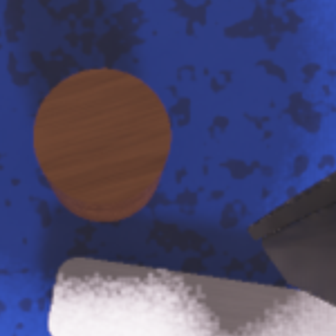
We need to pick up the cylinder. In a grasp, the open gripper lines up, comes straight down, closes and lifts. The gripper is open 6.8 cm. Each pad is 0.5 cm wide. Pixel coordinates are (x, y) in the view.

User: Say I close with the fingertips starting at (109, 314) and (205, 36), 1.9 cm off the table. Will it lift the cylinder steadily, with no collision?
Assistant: No.
